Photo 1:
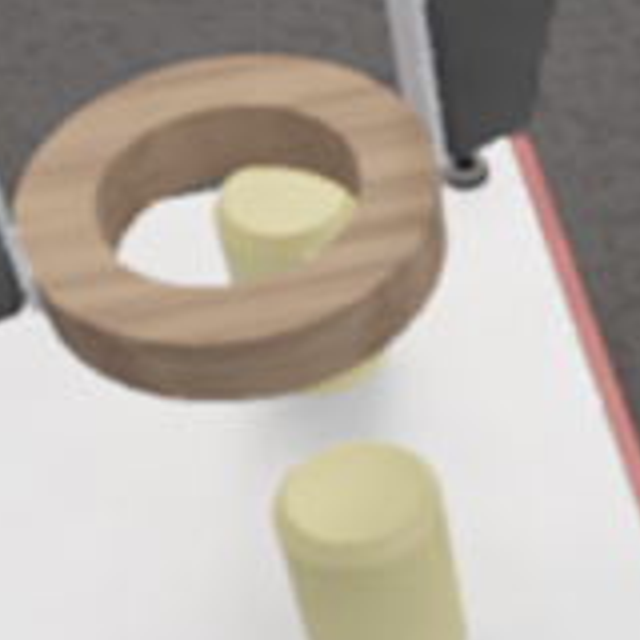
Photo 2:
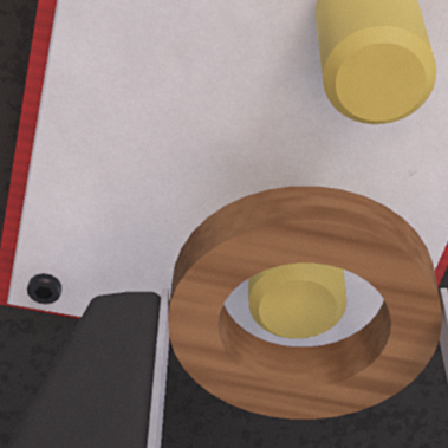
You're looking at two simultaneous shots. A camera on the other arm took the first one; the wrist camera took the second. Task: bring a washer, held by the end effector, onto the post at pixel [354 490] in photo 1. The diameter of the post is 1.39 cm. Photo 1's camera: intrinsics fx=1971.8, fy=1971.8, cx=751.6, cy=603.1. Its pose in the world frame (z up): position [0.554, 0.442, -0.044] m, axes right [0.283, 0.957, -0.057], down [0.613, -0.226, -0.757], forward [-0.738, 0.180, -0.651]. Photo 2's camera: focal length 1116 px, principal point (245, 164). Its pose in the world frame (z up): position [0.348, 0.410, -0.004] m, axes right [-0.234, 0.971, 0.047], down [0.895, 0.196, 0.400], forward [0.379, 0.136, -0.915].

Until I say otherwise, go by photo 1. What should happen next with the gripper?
Move the washer 3.7 mm right and 14.9 mm closer to the camera. Then slide it straight on.
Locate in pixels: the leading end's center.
(246, 256)
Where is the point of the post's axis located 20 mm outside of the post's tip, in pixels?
(310, 305)
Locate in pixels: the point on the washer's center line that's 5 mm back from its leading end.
(233, 208)
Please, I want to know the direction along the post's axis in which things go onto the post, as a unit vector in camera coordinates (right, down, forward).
[0.00, 0.62, 0.78]
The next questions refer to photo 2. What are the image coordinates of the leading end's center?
(303, 288)
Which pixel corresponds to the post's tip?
(298, 309)
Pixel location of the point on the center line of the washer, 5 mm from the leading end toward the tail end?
(304, 316)
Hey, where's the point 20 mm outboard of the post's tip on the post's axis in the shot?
(304, 418)
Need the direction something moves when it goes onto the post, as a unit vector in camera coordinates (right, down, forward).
[0.00, -0.57, 0.82]
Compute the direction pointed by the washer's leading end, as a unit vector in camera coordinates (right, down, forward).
[0.02, -0.59, 0.80]
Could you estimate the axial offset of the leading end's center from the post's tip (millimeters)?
13.1 mm
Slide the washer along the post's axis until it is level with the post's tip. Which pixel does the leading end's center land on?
(298, 222)
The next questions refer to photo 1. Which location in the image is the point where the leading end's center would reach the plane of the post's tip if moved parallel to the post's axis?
(277, 374)
